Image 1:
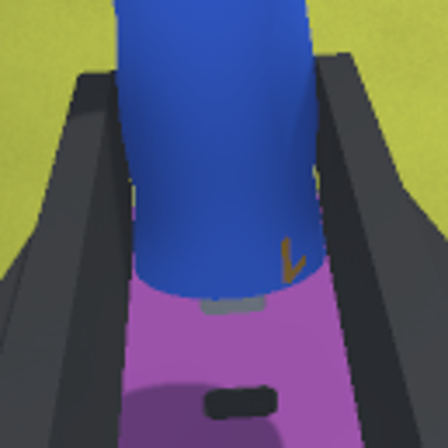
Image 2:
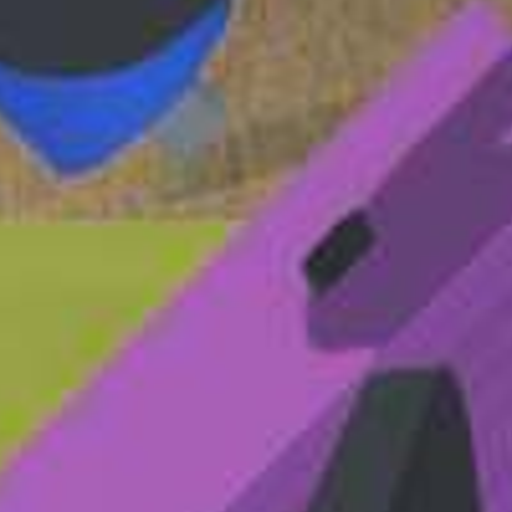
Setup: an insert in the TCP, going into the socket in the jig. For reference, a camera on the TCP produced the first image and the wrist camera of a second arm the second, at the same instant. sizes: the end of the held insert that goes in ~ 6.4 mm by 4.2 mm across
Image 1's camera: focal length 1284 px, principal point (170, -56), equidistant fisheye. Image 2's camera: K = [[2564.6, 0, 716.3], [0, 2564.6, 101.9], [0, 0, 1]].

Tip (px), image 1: (233, 302)
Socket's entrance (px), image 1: (240, 402)
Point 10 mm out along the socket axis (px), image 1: (234, 319)
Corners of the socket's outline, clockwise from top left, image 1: (204, 390), (274, 385), (277, 414), (204, 419)
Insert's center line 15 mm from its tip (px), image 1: (222, 163)
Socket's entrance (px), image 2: (337, 251)
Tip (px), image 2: (201, 129)
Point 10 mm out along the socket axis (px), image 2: (223, 149)
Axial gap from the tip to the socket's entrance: 12 mm
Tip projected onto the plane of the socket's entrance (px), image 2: (337, 251)
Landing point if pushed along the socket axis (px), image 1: (240, 402)
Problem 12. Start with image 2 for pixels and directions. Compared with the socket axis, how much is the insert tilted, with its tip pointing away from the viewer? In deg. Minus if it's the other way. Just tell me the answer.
0
